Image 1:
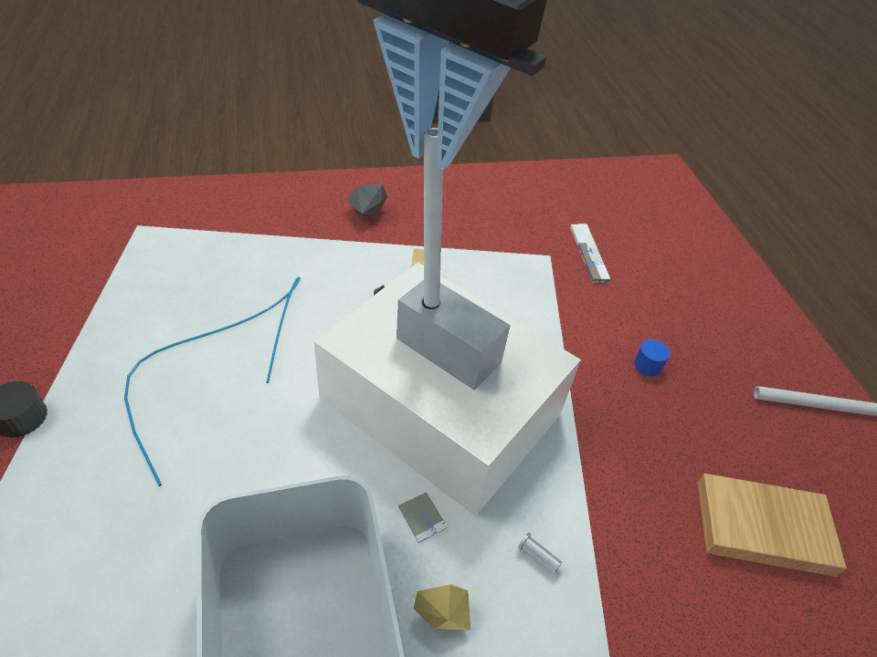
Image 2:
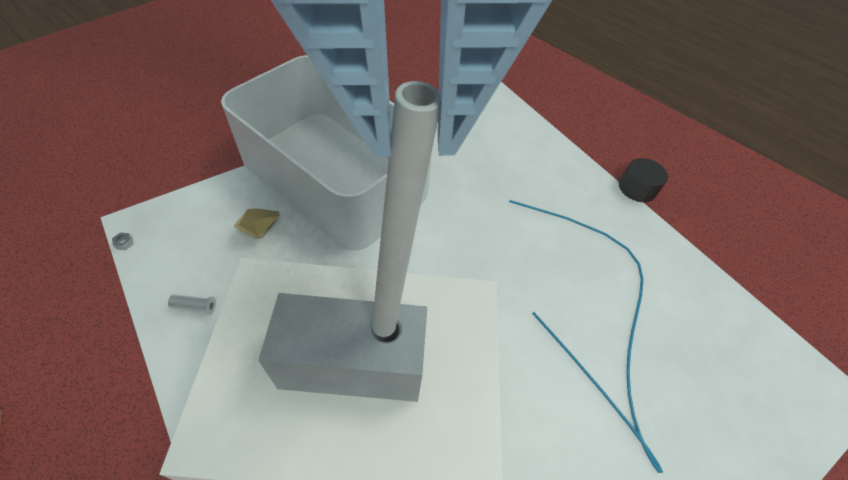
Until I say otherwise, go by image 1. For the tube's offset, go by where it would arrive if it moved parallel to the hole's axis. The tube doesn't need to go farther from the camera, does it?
Yes, it does.

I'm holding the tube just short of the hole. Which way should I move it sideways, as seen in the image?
Left.

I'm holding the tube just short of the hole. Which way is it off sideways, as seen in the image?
Right.

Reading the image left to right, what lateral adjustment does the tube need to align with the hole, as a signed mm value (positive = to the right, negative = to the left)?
-1 mm

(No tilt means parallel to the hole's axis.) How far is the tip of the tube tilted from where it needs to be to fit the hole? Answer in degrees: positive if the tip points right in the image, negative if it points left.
+4°

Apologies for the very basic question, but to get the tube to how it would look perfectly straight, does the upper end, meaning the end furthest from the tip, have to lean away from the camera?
No

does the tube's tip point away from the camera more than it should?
no

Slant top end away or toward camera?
toward
